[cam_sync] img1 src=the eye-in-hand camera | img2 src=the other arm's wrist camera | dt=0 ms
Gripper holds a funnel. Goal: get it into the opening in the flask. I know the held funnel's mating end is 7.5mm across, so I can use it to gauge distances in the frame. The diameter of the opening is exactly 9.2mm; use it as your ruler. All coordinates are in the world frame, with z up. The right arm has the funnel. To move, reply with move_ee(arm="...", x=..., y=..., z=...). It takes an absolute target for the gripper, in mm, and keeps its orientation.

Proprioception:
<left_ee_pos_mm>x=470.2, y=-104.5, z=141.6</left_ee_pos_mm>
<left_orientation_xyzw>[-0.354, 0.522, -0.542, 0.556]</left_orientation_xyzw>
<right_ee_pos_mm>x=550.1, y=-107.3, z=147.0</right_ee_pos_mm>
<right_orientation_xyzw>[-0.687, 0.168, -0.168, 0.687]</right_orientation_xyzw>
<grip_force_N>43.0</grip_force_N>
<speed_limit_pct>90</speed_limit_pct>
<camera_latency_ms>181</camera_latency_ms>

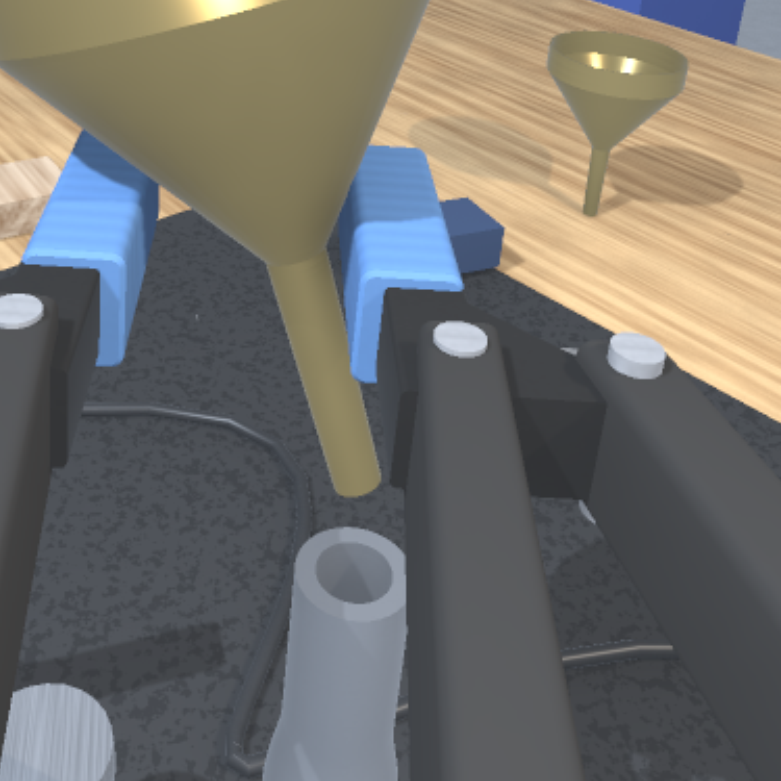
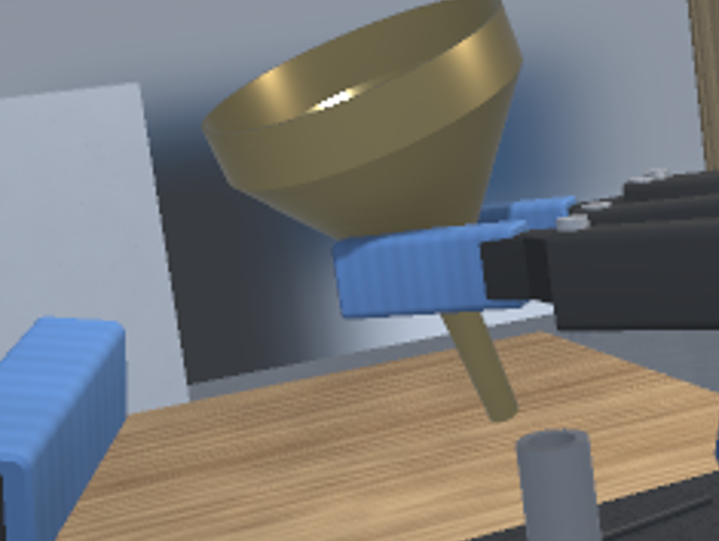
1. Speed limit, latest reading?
90%

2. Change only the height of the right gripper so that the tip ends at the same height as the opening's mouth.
move_ee(arm="right", x=550.1, y=-107.3, z=141.7)
